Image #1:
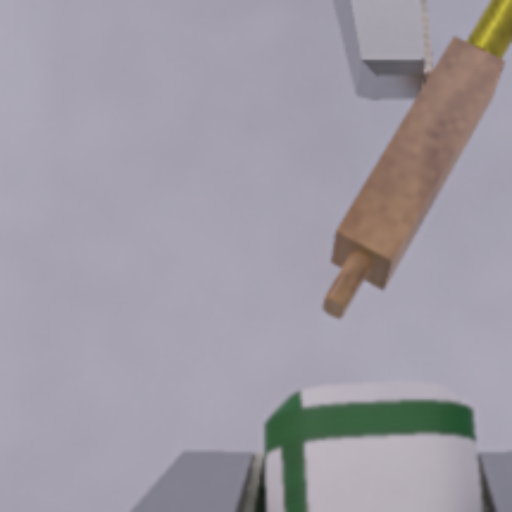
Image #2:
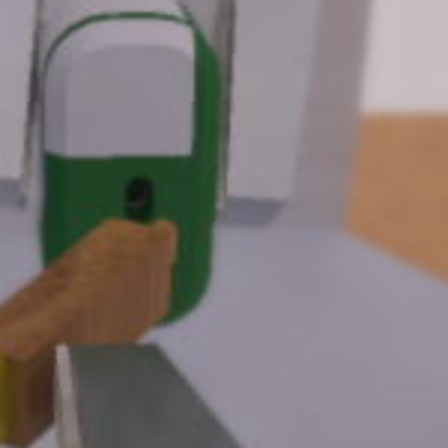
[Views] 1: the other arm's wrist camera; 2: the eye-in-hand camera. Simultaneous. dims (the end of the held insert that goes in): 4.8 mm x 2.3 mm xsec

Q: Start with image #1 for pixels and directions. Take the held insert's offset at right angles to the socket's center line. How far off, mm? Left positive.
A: 1.0 mm
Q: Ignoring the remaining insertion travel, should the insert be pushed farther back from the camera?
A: Yes.
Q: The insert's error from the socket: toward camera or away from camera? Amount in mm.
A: Toward camera, 0.7 mm.
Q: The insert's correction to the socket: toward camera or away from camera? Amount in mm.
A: Away from camera, 0.7 mm.
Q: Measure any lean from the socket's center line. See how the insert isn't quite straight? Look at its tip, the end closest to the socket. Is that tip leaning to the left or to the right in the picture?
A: Left
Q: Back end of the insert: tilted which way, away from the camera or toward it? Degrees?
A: Away from the camera, 4°
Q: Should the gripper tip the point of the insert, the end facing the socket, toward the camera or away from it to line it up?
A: Away from it
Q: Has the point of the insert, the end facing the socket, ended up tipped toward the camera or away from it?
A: Toward the camera
